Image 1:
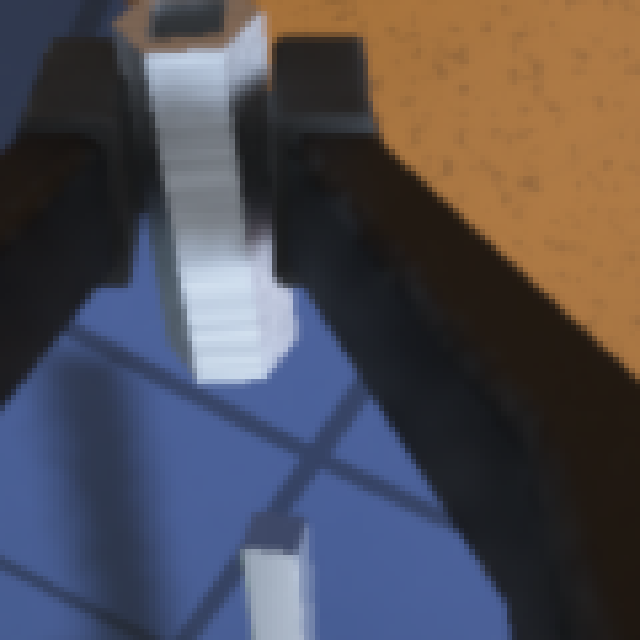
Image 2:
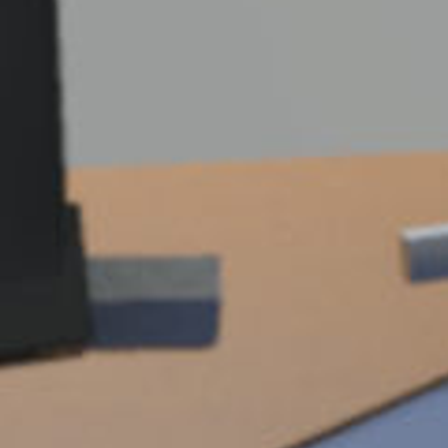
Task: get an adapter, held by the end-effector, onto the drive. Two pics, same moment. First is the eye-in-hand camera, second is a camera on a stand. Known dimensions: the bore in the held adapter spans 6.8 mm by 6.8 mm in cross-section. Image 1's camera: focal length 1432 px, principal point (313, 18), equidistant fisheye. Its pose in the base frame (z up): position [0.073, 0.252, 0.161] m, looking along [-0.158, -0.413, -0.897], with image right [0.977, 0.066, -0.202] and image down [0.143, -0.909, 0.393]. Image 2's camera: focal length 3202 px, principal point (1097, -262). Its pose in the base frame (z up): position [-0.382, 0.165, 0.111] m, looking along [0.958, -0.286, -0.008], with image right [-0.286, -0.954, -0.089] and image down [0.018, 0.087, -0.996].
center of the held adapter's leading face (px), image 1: (232, 343)
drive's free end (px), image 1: (274, 532)
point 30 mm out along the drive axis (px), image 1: (256, 316)
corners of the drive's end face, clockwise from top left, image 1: (253, 510), (308, 516), (296, 554), (240, 548)
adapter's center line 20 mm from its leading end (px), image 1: (210, 191)
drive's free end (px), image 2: (404, 258)
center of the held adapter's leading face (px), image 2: (215, 302)
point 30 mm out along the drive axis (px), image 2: (172, 293)
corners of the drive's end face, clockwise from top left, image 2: (398, 232), (407, 237), (411, 285), (402, 279)
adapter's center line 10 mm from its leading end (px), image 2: (134, 304)
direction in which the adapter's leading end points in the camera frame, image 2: [0.92, 0.05, 0.39]
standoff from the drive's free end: 25.1 mm
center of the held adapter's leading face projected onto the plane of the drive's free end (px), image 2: (410, 273)
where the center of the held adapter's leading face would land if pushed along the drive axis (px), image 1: (250, 520)

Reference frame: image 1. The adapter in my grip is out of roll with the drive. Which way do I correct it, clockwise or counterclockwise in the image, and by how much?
Clockwise, by 13°.

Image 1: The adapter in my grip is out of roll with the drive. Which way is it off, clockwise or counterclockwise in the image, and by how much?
Counterclockwise, by 13°.

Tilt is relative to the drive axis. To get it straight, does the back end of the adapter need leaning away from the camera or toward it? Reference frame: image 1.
Away from the camera

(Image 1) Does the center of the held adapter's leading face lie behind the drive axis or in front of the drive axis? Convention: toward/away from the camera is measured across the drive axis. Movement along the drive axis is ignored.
behind

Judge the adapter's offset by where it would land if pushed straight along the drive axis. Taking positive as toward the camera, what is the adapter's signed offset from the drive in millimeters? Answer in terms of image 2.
+3.0 mm

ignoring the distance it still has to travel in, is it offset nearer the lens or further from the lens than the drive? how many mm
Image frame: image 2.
nearer the lens, 3.0 mm
